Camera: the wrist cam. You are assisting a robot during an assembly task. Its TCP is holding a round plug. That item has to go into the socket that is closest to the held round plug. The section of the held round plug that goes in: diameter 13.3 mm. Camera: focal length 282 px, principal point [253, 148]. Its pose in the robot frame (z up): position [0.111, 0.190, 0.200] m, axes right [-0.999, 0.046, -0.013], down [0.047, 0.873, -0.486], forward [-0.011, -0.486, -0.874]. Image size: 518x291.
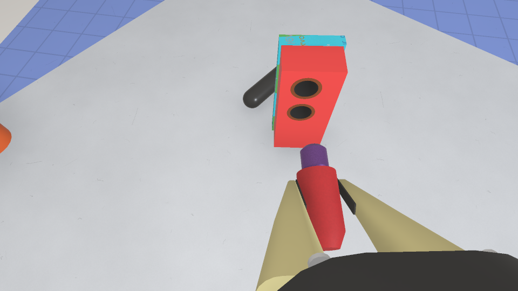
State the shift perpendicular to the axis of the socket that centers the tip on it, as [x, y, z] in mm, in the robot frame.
[1.6, -0.1, 1.0]
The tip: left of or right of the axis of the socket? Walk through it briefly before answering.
Tip at [312, 147], socket at [306, 88]
Gap along the axis ≈ 38.0 mm
Pushed straight in, it lands at [308, 90]
Its miss has a component of 2.4 px right
Scale that way ≈ 1.78 px/mm
Offset = 2.4 / 1.78 = 1.3 mm
So: right
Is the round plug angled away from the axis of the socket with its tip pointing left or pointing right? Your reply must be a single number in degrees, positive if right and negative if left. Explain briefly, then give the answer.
Tip at [312, 147]
30 mm back along its center line: [320, 205]
If it were straight, that would be at [316, 204]
The difference has a component of 3.2 px right
At about 2.22 px/mm, that's 3.2 / 2.22 = 1.4 mm
Its rear end leans asin(1.4 / 30) = 3° that way, so its tip points left
So: -3
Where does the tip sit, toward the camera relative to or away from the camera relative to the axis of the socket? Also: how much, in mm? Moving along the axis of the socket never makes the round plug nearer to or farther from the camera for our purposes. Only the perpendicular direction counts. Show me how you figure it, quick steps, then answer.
Tip at [312, 147], socket at [306, 88]
Gap along the axis ≈ 38.0 mm
Pushed straight in, it lands at [308, 90]
Its miss has a component of 1.5 px away from the camera
Scale that way ≈ 1.15 px/mm
Offset = 1.5 / 1.15 = 1.3 mm
So: away, 1.3 mm
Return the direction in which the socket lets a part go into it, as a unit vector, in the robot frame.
[-0.09, -1.00, 0.00]
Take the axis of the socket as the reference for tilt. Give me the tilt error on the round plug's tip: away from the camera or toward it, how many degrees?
Toward the camera, 3°
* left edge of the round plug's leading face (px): [303, 148]
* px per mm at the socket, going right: 1.8
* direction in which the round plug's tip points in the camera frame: [-0.02, -0.90, 0.44]
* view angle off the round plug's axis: 64 degrees
